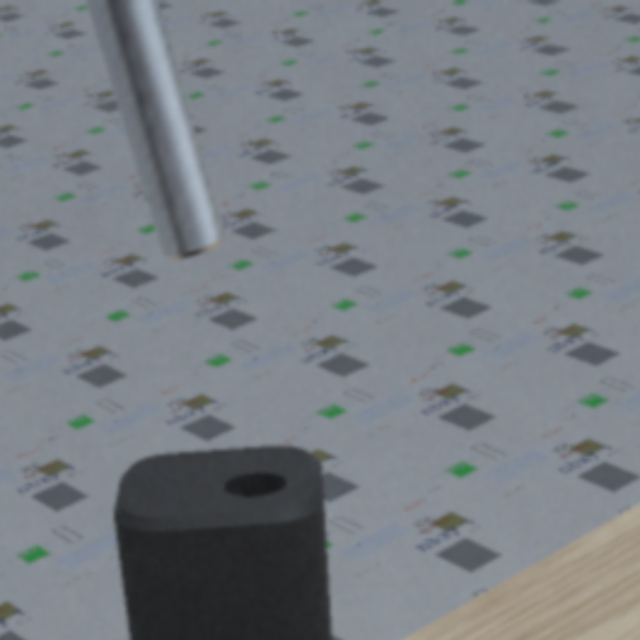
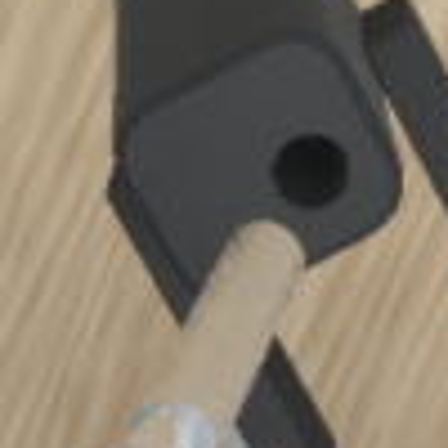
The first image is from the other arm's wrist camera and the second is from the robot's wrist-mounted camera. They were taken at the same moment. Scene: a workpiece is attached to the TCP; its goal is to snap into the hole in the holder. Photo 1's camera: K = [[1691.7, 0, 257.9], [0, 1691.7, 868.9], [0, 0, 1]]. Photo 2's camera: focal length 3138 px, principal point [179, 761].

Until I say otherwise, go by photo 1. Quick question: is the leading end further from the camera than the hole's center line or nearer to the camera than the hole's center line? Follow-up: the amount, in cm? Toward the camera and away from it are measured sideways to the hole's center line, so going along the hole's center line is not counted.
Further, 0.27 cm
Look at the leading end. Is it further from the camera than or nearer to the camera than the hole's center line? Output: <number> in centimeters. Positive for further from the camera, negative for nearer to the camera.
0.27
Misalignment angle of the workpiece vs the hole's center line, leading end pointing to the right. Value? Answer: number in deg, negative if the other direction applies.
12
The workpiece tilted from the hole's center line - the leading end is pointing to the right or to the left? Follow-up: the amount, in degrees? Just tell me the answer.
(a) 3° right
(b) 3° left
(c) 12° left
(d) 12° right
d
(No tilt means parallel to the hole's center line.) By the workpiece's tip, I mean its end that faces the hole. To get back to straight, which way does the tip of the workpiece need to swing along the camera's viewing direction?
Away from the camera
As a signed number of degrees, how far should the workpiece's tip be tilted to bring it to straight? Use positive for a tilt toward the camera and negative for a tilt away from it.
-5°
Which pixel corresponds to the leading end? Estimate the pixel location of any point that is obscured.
[195, 251]
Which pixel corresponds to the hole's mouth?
[255, 484]
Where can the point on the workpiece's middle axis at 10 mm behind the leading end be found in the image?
[162, 139]
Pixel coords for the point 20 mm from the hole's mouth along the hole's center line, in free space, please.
[238, 277]
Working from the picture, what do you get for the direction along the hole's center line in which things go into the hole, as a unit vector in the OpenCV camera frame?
[0.08, 0.83, 0.56]
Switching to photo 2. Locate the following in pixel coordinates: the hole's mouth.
[310, 171]
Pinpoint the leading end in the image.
[265, 256]
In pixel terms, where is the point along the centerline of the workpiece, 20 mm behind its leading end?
[215, 358]
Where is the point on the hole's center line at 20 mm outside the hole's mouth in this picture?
[324, 251]
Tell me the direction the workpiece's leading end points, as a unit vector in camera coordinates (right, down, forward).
[0.20, -0.49, 0.85]
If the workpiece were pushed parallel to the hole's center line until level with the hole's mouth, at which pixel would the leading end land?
[255, 168]
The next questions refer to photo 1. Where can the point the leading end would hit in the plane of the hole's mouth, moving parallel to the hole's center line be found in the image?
[217, 478]
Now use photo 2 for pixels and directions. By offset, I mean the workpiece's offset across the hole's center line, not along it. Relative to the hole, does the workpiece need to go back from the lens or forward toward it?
Back from the lens, 1.0 mm.
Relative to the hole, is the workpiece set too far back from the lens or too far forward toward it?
Too far forward toward the lens, 1.0 mm.
